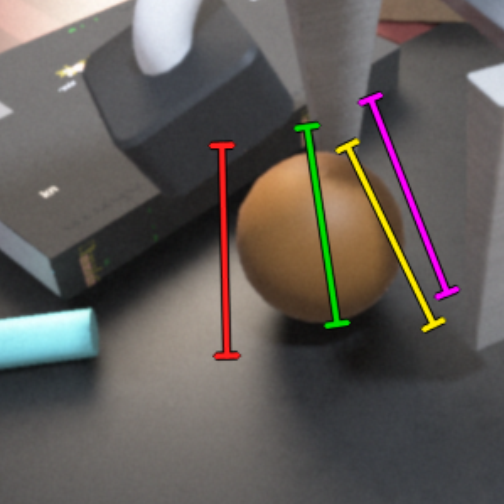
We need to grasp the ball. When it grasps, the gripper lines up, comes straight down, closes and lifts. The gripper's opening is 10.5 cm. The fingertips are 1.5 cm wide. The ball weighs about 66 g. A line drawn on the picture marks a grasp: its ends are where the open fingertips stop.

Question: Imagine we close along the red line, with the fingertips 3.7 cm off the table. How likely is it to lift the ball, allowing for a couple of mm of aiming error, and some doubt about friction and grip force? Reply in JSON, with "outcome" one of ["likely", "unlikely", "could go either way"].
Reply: {"outcome": "unlikely"}
